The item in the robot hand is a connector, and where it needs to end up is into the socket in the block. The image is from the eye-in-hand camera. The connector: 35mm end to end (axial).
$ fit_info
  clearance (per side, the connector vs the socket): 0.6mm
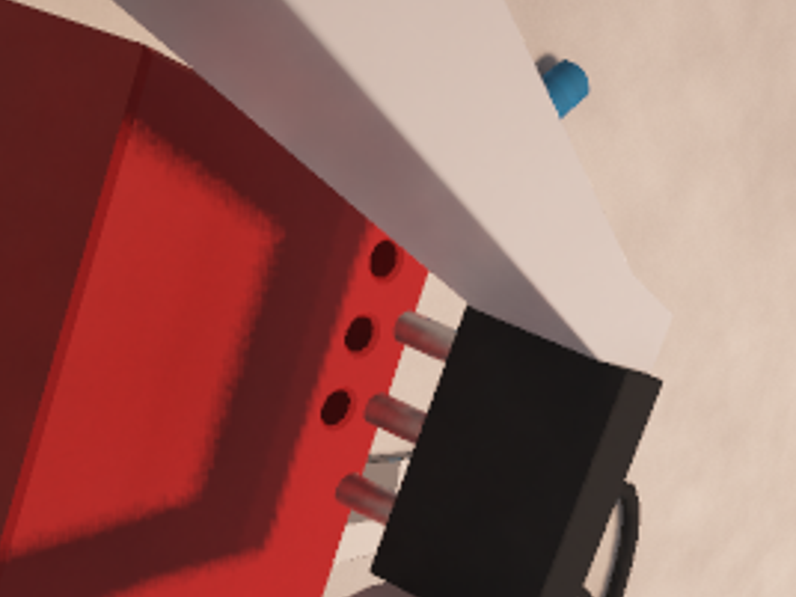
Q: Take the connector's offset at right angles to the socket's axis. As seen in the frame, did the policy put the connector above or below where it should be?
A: Below

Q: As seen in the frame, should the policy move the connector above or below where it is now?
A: Above

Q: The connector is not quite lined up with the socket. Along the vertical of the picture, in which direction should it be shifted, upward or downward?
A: Upward

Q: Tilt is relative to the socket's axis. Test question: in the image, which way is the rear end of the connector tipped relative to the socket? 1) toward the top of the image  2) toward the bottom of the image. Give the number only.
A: 2

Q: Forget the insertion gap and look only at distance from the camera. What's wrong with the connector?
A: Too close to the camera.

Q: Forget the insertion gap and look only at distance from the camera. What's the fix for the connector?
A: Move it away from the camera.
